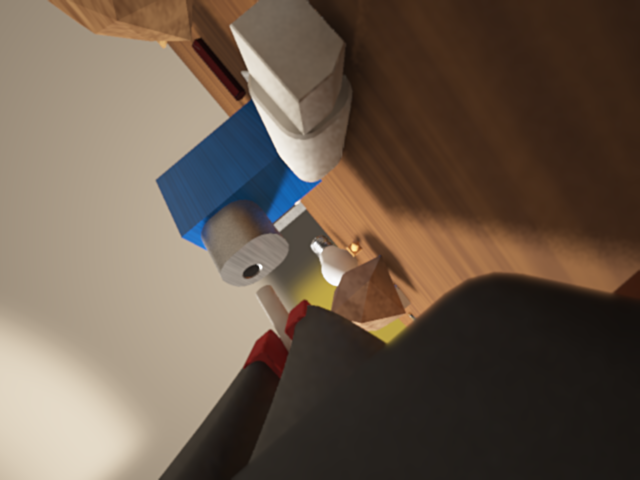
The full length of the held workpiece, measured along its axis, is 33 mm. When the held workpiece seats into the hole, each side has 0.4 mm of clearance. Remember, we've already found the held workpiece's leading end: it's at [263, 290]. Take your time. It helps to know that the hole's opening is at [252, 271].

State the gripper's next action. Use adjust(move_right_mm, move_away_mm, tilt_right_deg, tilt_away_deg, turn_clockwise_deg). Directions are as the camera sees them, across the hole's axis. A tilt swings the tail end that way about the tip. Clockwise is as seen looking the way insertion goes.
adjust(0.0, 0.1, 0, 0, 0)
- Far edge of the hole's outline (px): [254, 275]
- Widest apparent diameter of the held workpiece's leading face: 18 px
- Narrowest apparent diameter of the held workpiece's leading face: 8 px
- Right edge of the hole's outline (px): [260, 266]
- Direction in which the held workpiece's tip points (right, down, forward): [-0.56, -0.65, 0.51]
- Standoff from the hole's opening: 12 mm
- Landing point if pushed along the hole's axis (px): [252, 271]
